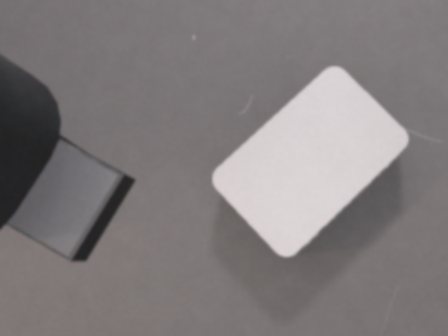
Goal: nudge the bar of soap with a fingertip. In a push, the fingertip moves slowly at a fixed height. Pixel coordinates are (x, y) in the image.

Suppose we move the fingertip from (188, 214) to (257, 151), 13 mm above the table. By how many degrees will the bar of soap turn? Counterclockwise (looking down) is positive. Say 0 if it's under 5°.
-15
